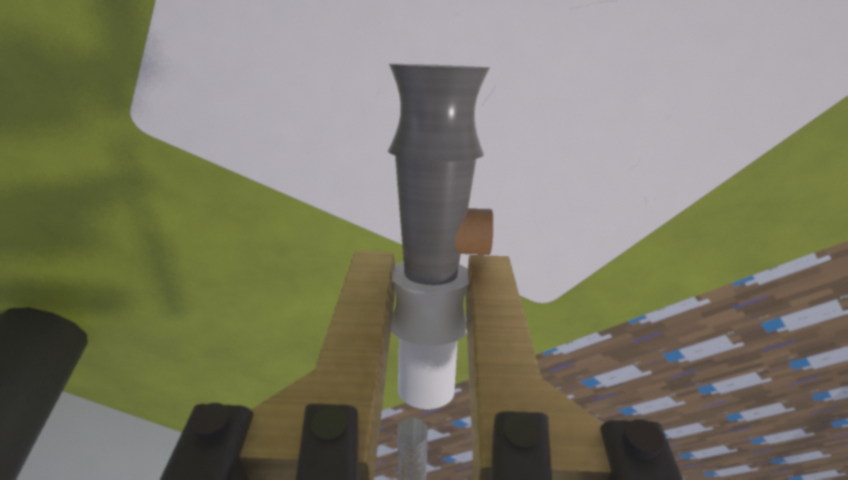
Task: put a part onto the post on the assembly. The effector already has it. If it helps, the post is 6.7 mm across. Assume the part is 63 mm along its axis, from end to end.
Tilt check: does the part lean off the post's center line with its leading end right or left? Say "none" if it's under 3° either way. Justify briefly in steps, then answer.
Leading end at (426, 391)
50 mm back along its center line: (436, 145)
If it were straight, that would be at (432, 179)
The difference has a component of 4.3 px right
At about 6.34 px/mm, that's 4.3 / 6.34 = 0.7 mm
Its back end leans asin(0.7 / 50) = 1° that way, so its leading end points left
So: none

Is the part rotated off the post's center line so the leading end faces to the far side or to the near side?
Near side

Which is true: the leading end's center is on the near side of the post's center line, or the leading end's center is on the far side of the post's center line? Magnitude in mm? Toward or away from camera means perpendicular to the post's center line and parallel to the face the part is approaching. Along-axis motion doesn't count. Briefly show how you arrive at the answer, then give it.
Leading end at (426, 391), post at (412, 431)
Gap along the axis ≈ 13.0 mm
Pushed straight on, it lands at (424, 428)
Its miss has a component of 3.2 px to the far side
Scale that way ≈ 4.13 px/mm
Offset = 3.2 / 4.13 = 0.8 mm
So: Far side, 0.8 mm

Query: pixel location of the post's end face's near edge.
(412, 445)

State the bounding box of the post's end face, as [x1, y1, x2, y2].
[397, 417, 427, 445]

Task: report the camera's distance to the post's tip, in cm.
12.0 cm

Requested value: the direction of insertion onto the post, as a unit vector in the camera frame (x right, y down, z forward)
[-0.02, 0.79, 0.61]

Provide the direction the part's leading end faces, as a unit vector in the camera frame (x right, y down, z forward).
[-0.03, 0.94, 0.34]

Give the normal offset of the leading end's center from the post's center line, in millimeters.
2.8 mm
